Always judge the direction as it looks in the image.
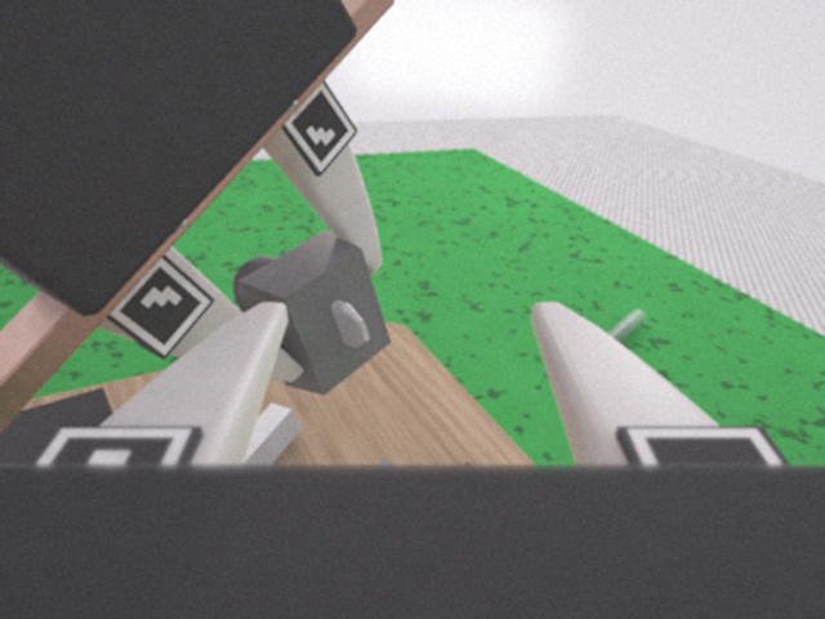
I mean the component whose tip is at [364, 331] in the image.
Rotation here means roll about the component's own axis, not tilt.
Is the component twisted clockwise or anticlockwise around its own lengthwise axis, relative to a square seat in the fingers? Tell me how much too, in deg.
clockwise, 20°
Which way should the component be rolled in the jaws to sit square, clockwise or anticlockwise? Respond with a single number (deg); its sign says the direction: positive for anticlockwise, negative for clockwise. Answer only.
20
